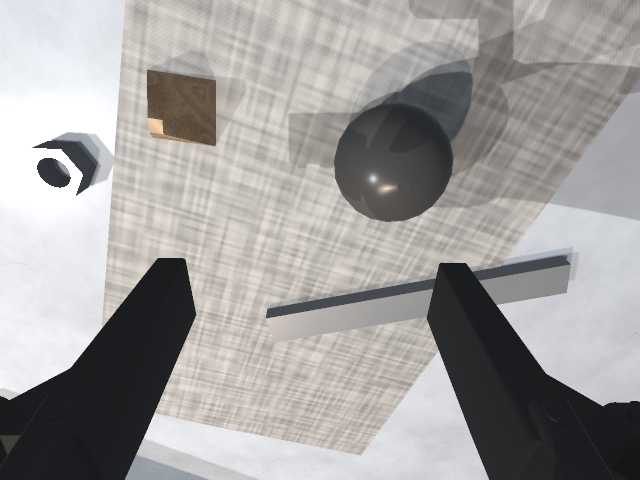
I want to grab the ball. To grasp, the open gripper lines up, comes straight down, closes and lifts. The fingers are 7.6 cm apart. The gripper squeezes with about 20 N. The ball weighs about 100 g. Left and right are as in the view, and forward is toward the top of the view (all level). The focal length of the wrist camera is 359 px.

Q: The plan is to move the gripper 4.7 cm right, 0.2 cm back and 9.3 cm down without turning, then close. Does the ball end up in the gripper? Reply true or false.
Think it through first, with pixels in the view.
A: Open fingertips: (330, 185) and (470, 187)
Their height above the table: 6.0 cm
Way in: clear.
The fingers overlap it by 0.9 cm from their tips.
They meet a corner or a slope.
That's too steep for friction to hold.
Answer: false

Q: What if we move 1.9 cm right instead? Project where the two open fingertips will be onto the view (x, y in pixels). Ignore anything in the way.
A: (250, 288) and (490, 292)

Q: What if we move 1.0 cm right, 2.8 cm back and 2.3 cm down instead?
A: (244, 307) and (430, 310)

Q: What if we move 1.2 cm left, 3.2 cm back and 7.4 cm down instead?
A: (221, 251) and (362, 253)
